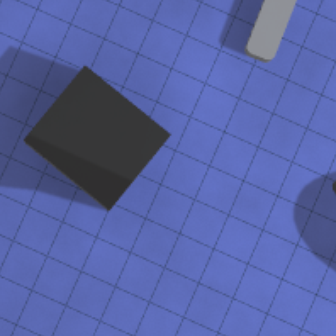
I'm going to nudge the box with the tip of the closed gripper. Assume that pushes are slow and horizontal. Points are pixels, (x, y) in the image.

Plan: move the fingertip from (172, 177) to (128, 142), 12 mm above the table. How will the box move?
It slides, and turns counterclockwise by about 10° (seen from above).

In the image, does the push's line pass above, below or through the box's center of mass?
Above it

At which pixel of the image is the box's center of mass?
(97, 139)

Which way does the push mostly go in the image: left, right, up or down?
left
